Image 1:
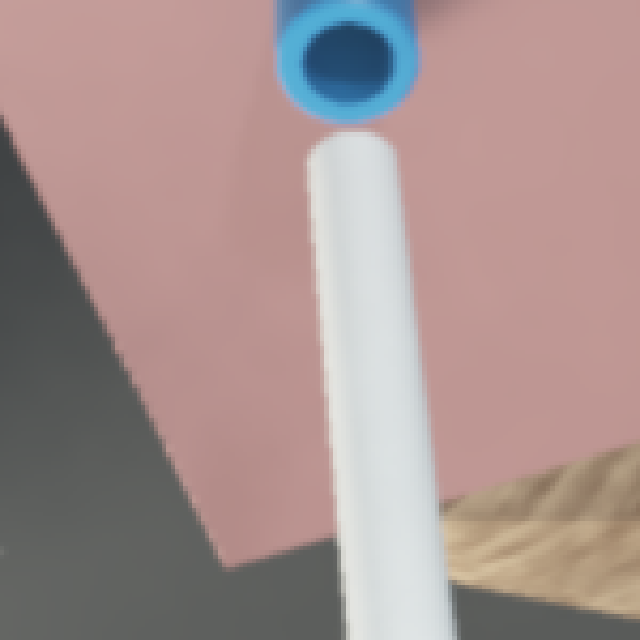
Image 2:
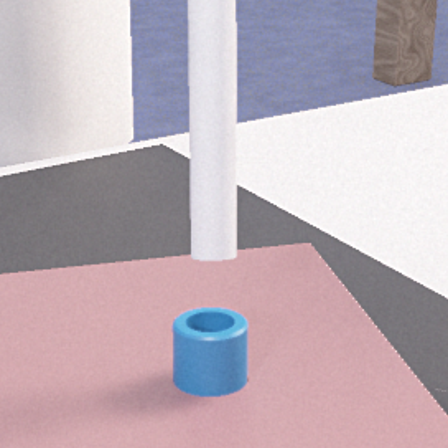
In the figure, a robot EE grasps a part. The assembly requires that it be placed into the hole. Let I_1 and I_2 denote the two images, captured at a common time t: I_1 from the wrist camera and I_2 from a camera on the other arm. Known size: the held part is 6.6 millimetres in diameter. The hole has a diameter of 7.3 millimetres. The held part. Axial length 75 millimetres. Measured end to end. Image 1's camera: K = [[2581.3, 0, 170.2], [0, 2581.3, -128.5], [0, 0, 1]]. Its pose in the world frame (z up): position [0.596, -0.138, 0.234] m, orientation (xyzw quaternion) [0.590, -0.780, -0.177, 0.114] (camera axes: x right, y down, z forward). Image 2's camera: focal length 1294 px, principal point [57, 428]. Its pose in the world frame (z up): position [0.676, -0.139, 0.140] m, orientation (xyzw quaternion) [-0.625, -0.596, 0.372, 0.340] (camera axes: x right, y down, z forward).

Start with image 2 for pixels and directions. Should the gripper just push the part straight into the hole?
Not yet. Tilt the part's rear end 14° towards the camera, pivoting on its tip. Move the part 0.5 mm left and 3.8 mm towards the camera. Then push it straight in.
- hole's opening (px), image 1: [348, 63]
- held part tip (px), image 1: [352, 163]
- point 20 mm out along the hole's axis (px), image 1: [357, 199]
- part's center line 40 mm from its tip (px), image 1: [399, 613]
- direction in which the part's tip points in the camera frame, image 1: [-0.02, -0.61, 0.79]
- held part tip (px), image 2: [213, 257]
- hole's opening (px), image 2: [210, 321]
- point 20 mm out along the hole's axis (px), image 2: [210, 191]
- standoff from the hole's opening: 8.7 mm
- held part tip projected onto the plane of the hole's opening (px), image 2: [213, 311]
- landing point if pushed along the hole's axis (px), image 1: [348, 106]
